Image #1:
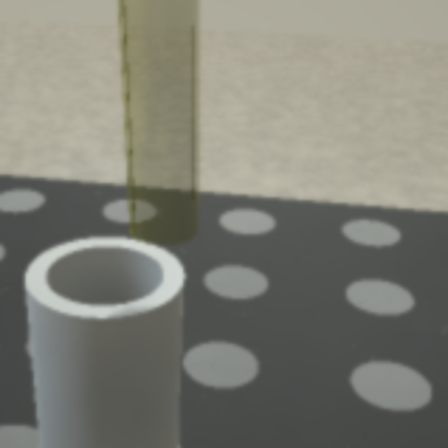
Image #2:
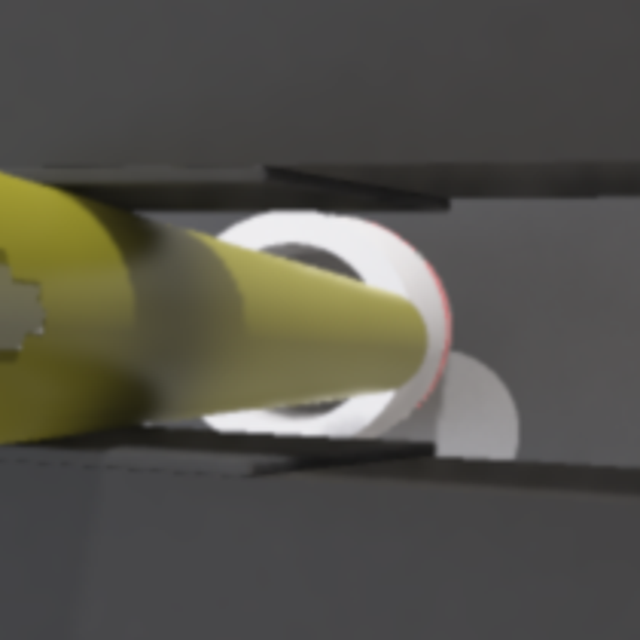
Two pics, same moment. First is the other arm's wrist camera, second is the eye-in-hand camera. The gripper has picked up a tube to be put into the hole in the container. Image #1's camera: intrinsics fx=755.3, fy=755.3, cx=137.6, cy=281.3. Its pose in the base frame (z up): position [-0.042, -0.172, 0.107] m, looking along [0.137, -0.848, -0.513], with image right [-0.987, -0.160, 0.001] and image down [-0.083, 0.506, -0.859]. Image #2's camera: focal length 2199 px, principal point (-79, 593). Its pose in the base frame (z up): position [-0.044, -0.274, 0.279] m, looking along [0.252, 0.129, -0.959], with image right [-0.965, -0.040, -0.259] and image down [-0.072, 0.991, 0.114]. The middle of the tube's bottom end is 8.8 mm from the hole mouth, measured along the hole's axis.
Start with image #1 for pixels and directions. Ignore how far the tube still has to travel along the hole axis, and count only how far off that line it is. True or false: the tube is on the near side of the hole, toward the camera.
True

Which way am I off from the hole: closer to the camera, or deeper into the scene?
Closer to the camera.

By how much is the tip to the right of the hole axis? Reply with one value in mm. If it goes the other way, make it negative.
+9.1

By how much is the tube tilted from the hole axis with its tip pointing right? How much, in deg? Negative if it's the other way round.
+3

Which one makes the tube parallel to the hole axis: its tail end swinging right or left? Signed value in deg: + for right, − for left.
+3
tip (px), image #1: (164, 229)
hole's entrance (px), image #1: (104, 274)
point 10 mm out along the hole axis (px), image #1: (103, 216)
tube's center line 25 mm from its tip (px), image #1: (159, 60)
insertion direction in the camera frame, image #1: [0.00, 0.86, 0.51]
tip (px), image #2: (375, 341)
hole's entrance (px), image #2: (289, 333)
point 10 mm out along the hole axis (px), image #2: (279, 333)
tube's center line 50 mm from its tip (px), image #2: (305, 336)
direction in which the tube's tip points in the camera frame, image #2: [0.30, -0.10, 0.95]
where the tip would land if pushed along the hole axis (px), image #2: (380, 341)
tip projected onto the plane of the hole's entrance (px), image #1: (163, 280)
